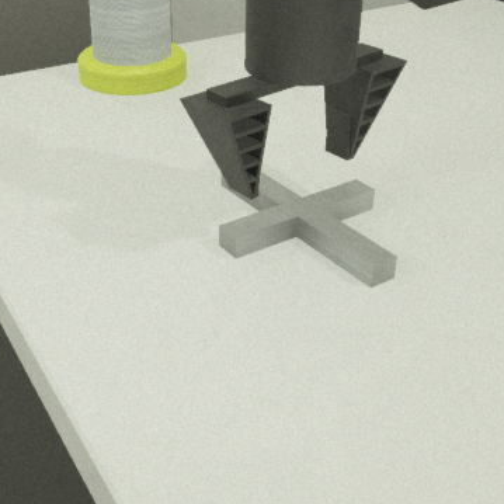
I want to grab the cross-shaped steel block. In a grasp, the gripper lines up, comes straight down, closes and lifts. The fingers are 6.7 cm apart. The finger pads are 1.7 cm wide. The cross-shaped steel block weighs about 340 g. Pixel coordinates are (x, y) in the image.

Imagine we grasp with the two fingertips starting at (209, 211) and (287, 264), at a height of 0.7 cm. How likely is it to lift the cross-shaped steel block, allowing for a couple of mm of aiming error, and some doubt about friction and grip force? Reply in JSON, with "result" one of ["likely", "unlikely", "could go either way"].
{"result": "likely"}
